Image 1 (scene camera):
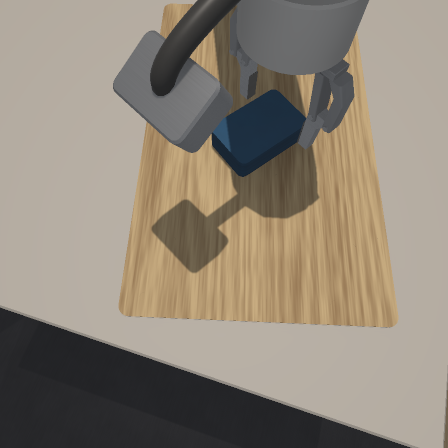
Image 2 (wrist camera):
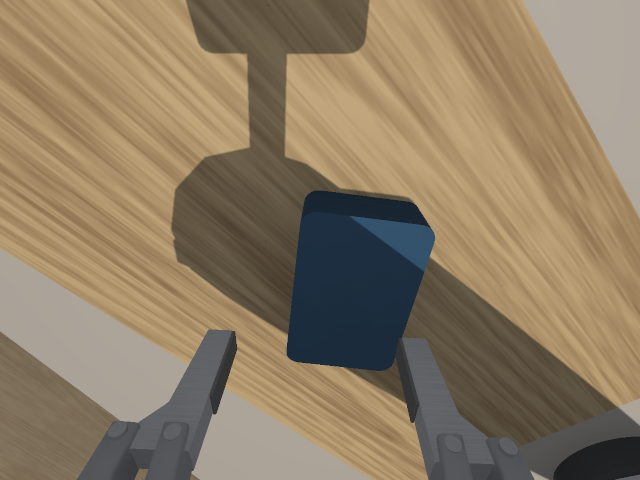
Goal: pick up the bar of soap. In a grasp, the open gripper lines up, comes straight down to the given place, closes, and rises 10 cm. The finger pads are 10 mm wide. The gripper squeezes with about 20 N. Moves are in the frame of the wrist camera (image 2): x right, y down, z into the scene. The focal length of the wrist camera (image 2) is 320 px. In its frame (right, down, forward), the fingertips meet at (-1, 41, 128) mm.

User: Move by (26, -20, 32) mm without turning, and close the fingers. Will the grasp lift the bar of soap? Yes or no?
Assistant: No

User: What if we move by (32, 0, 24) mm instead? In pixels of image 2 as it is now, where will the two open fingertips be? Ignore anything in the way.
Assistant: (316, 324) and (452, 330)

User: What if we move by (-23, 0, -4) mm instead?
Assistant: (174, 343) and (340, 350)

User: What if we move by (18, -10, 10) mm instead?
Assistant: (285, 310) and (433, 316)

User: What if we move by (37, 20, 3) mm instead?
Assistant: (328, 385) and (484, 392)
